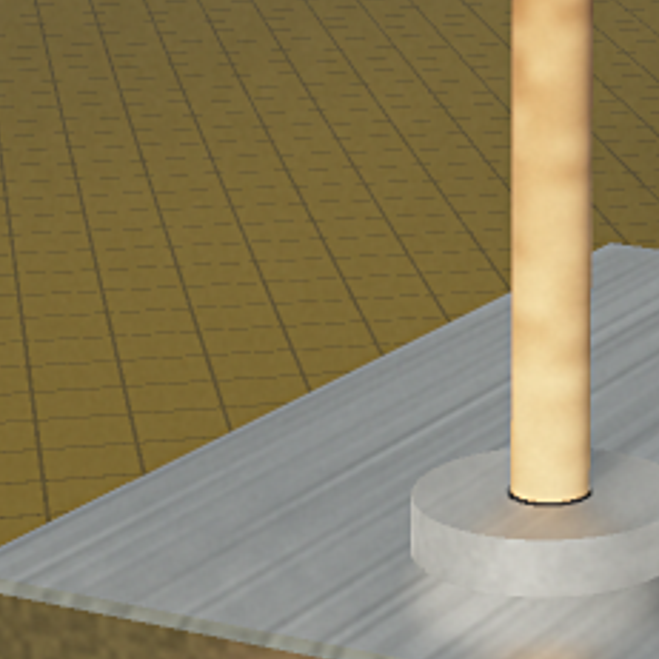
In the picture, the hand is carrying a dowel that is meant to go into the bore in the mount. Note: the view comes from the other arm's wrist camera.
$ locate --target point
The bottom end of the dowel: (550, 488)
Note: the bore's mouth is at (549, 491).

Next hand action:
It's lined up and straight, so slide it straight in.
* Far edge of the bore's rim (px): (549, 477)
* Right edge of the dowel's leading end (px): (589, 488)
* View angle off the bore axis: 70°
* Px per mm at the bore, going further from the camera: 6.3
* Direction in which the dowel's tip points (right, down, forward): [-0.04, 0.97, 0.22]

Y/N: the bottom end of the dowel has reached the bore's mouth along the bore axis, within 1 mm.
Yes
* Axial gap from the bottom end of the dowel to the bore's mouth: 0 mm
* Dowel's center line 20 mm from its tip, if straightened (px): (553, 130)
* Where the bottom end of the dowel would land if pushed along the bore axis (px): (550, 491)
